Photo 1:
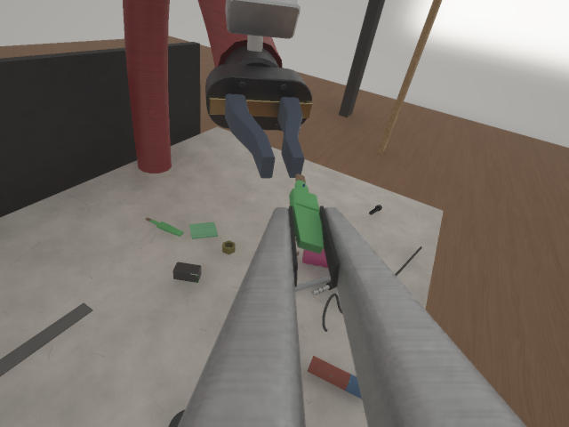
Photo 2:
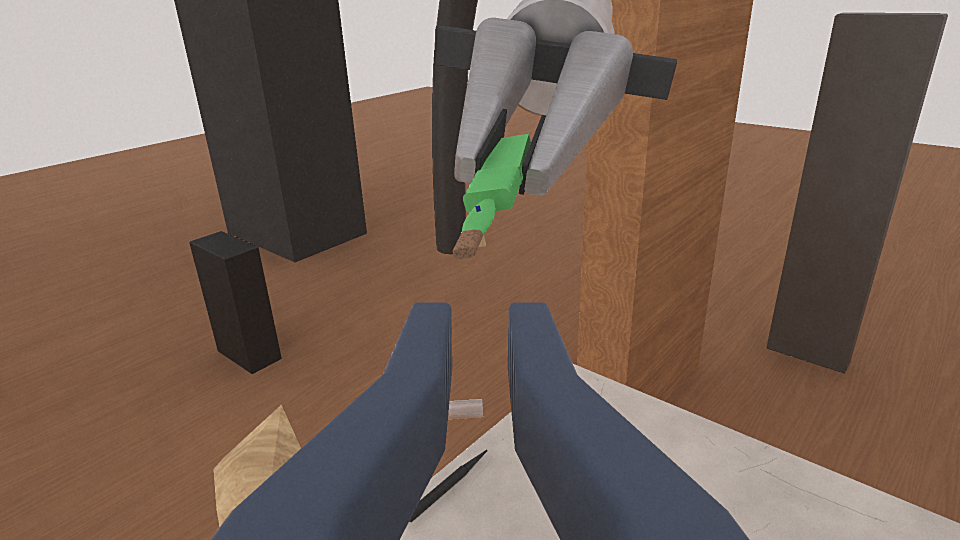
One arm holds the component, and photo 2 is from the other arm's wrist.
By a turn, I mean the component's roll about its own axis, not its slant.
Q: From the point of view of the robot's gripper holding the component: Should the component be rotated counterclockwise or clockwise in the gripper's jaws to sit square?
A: Counterclockwise
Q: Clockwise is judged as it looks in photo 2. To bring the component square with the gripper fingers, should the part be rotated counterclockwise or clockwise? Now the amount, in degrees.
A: 20 degrees clockwise
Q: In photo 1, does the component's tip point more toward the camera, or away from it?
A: Away
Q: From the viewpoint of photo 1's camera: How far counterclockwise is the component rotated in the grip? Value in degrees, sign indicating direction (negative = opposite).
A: -20
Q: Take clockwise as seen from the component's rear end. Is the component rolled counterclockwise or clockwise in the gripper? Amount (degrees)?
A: 20 degrees clockwise
